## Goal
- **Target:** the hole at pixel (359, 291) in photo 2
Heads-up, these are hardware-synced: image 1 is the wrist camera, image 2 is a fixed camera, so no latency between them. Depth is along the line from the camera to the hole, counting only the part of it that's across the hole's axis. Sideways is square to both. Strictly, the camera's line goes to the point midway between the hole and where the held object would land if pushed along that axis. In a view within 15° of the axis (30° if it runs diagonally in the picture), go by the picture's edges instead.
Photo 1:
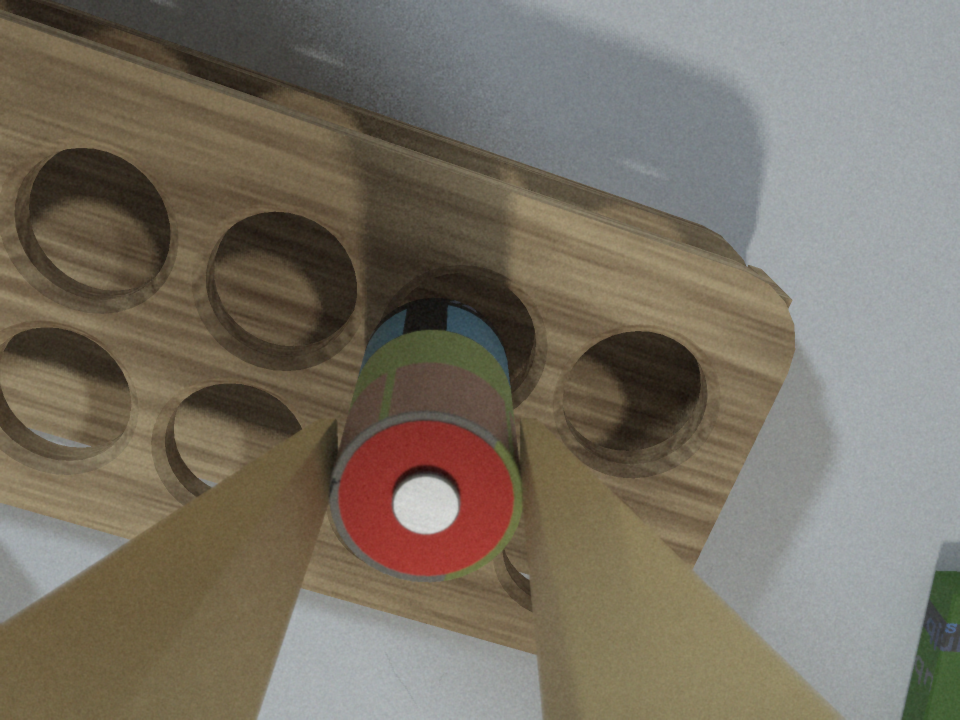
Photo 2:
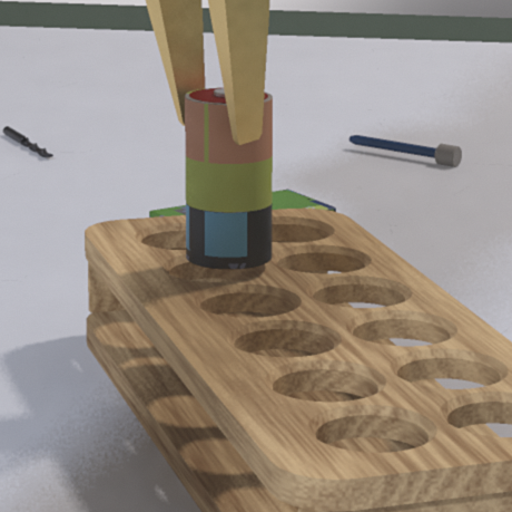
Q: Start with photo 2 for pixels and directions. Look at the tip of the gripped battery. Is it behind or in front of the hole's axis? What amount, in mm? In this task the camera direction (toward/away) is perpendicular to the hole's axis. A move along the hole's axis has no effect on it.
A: behind, 19.3 mm

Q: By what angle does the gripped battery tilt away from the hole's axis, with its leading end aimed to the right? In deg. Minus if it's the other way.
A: 1

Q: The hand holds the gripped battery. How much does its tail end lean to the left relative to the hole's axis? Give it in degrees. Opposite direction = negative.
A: 1

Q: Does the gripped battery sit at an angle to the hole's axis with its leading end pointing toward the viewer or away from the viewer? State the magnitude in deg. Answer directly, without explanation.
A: toward, 1°

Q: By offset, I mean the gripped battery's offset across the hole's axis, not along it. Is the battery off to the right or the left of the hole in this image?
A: The left
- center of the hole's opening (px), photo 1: [233, 453]
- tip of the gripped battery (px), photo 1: [435, 365]
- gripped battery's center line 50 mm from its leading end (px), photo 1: [426, 500]
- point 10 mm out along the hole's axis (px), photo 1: [220, 478]
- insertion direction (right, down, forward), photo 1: [0.00, -0.35, 0.94]
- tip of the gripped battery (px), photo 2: [228, 258]
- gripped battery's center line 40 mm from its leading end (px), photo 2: [228, 128]
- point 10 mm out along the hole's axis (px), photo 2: [360, 259]
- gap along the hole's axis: 3.5 mm
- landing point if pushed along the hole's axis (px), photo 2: [228, 269]
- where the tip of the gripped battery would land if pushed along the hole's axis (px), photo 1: [436, 358]
